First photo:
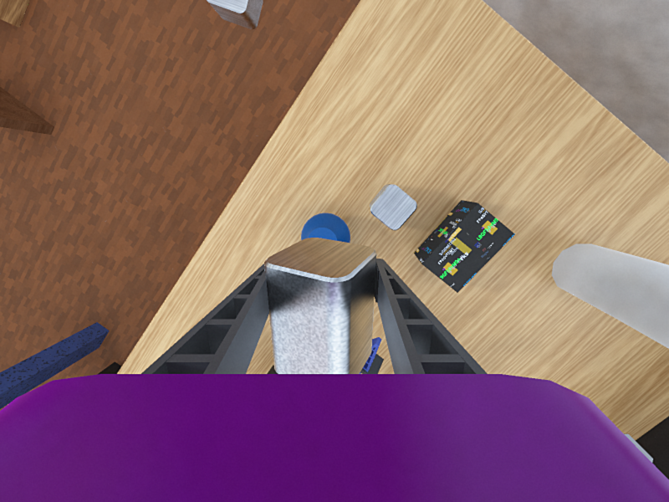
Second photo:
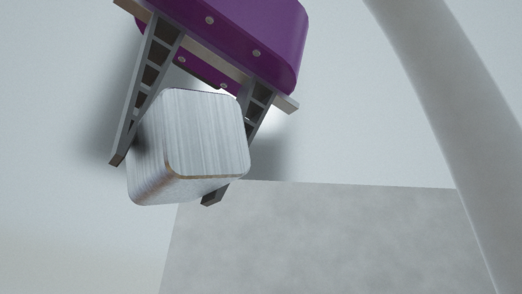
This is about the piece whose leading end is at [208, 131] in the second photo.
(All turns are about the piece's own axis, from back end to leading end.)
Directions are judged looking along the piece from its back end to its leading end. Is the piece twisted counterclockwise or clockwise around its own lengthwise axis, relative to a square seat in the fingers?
Clockwise
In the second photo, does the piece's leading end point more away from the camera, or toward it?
Toward
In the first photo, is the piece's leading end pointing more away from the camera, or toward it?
Away
